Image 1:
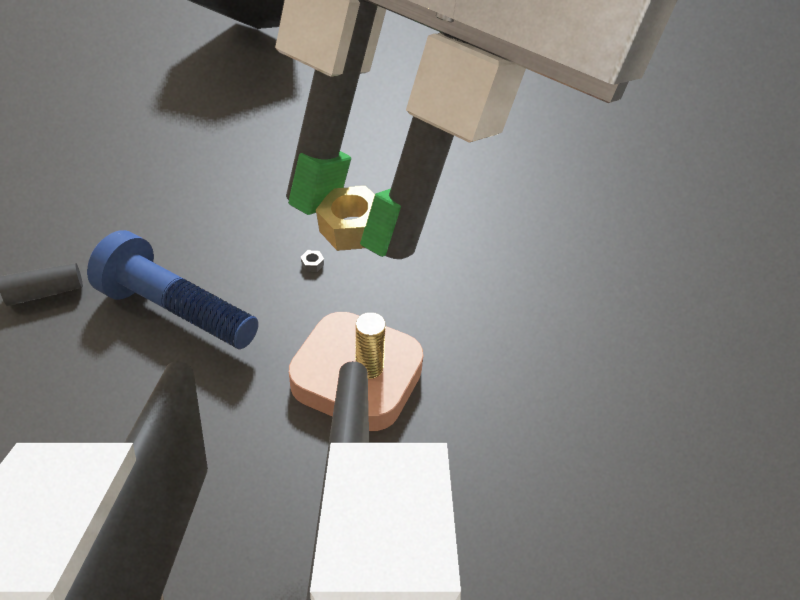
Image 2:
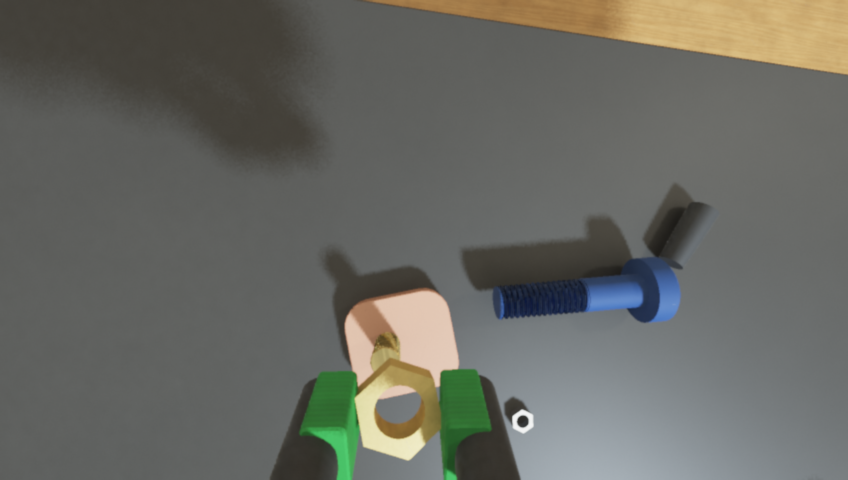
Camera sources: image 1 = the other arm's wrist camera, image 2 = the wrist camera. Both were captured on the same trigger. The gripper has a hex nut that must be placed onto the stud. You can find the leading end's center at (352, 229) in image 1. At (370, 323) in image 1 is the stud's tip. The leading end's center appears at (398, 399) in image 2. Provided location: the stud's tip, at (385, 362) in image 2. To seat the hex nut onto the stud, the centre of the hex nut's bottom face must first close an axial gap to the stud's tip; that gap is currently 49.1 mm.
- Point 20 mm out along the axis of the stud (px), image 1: (371, 288)
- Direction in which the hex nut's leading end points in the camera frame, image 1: [0.03, 0.64, 0.77]
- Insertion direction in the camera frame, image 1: [-0.05, 0.67, 0.74]
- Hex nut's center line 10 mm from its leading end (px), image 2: (399, 412)
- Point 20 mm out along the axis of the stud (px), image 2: (383, 379)
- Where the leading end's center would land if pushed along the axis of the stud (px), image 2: (398, 350)
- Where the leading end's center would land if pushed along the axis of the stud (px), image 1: (352, 324)
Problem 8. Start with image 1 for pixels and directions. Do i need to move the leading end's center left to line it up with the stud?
No
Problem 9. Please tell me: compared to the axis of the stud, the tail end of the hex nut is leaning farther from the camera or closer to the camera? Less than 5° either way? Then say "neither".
neither
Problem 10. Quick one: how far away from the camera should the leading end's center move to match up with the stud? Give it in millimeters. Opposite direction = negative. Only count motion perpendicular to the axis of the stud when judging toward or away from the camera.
0
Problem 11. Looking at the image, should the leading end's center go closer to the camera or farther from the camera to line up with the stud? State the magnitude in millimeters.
0 mm
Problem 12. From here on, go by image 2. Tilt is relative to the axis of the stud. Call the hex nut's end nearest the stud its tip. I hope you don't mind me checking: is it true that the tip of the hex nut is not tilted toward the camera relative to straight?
Yes
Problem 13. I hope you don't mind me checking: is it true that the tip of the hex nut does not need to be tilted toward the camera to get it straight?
No
